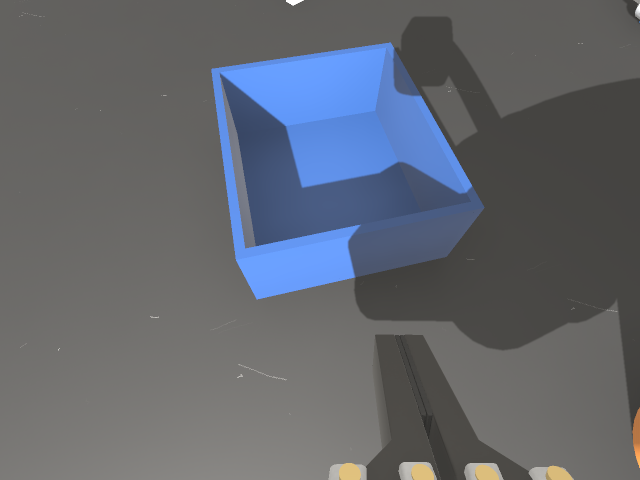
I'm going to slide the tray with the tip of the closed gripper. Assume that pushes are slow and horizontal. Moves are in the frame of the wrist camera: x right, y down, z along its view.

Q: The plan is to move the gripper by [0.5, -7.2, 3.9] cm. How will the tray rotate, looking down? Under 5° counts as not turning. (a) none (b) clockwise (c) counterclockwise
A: c

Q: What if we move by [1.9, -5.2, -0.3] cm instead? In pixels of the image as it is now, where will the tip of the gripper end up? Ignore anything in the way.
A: [451, 210]
